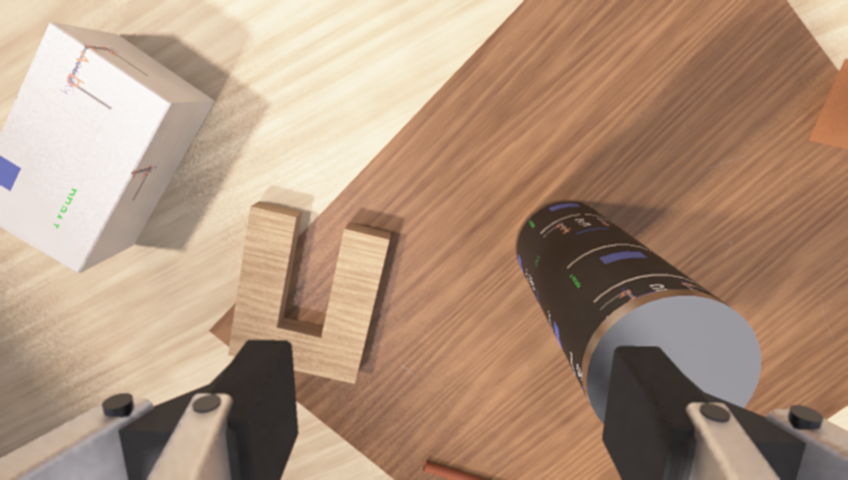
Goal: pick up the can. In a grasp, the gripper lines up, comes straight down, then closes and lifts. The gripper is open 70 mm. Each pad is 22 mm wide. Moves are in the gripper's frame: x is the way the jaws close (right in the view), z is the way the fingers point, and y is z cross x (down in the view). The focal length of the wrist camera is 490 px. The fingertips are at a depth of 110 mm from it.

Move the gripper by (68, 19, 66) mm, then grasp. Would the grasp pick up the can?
Yes
